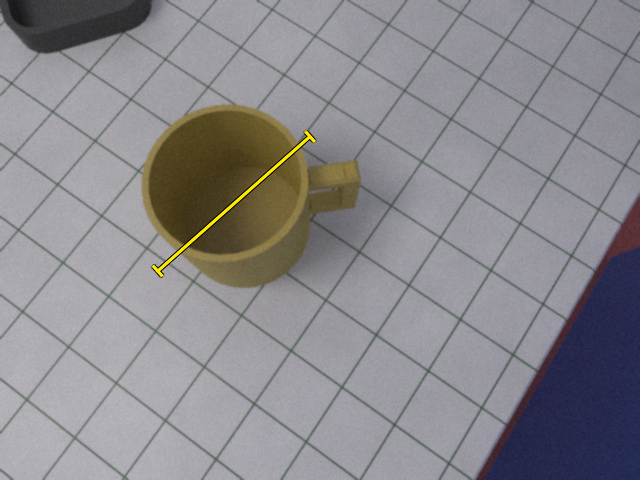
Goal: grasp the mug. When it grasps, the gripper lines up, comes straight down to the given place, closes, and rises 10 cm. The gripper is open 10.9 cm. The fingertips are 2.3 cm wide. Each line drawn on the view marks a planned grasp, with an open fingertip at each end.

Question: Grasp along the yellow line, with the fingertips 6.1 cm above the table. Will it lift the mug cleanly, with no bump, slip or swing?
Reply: Yes.

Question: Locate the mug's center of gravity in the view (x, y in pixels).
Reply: [248, 207]
